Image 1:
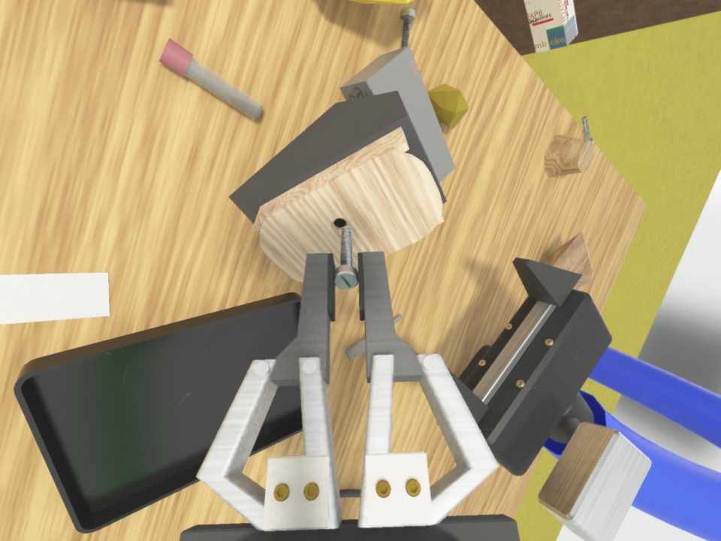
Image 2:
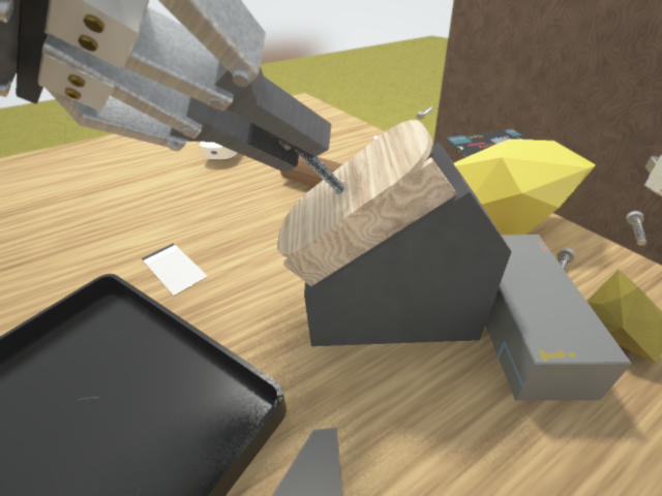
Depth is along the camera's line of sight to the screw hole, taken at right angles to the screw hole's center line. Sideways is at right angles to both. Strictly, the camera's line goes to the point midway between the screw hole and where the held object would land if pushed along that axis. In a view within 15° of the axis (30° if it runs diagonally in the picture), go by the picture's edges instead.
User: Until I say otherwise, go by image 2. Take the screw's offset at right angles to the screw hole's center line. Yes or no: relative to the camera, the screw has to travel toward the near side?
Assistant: No
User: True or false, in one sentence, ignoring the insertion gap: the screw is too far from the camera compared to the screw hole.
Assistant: False, it is not too far from the camera.
